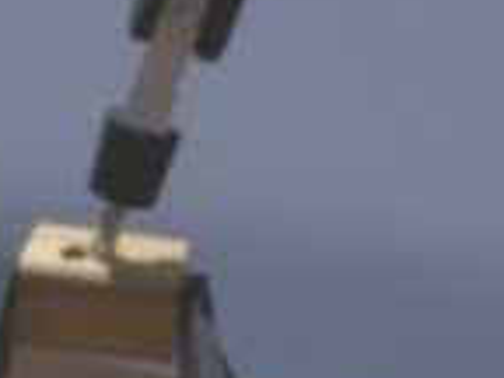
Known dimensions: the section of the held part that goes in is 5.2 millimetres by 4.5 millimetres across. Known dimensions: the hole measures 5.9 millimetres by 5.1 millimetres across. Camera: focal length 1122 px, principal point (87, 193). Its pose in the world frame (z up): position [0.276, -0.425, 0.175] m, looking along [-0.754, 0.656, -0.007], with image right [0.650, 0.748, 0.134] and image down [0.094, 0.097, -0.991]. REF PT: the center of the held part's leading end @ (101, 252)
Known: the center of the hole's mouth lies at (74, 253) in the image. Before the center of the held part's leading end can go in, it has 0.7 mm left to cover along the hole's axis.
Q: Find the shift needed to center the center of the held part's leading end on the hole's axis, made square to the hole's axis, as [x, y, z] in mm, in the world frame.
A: [-3.3, -3.3, -0.2]
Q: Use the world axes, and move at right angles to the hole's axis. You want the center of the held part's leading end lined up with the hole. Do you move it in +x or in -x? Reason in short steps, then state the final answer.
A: Move right ≈ -4.6 mm, along [0.66, 0.75, 0.08]
Move away from the camera ≈ 0.3 mm, along [-0.71, 0.57, 0.42]
x: -4.6 × 0.66 + 0.3 × -0.71 = -3.2 mm
So: -x
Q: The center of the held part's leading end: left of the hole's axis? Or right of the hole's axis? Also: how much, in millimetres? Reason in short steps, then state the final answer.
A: Leading end at (101, 252), hole at (74, 253)
Gap along the axis ≈ 0.7 mm
Pushed straight in, it lands at (101, 255)
Its miss has a component of 27.0 px right
Scale that way ≈ 5.8 px/mm
Offset = 27.0 / 5.8 = 4.7 mm
So: 4.7 mm right
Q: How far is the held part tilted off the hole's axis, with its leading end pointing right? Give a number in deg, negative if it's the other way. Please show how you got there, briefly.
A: Leading end at (101, 252)
30 mm back along its center line: (155, 93)
If it were straight, that would be at (111, 87)
The difference has a component of 44.5 px right
At about 6.21 px/mm, that's 44.5 / 6.21 = 7.2 mm
Its tail end leans asin(7.2 / 30) = 14° that way, so its leading end points left
So: -14
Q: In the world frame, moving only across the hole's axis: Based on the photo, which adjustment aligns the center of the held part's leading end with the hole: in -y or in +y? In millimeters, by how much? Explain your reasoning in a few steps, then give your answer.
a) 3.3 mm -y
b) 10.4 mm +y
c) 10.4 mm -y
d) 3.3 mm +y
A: Move right ≈ -4.6 mm, along [0.66, 0.75, 0.08]
Move away from the camera ≈ 0.3 mm, along [-0.71, 0.57, 0.42]
y: -4.6 × 0.75 + 0.3 × 0.57 = -3.3 mm
So: a
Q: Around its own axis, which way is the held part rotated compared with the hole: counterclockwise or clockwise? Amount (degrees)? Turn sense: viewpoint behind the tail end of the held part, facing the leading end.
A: Unclear from this view: probably between 24° clockwise and 30° counterclockwise. I'd look again from closer, or from another side.
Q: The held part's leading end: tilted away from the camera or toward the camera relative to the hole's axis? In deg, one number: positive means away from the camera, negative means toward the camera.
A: -2
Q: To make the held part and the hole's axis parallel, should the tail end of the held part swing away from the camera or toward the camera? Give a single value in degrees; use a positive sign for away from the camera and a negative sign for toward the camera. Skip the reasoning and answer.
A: -2
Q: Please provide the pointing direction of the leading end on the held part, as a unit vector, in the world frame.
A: [-0.40, 0.13, -0.91]
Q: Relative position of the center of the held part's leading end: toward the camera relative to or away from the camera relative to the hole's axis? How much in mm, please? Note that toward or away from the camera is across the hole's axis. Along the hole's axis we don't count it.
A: 0.3 mm toward
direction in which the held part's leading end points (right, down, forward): [-0.28, 0.88, 0.39]
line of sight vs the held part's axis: 64°
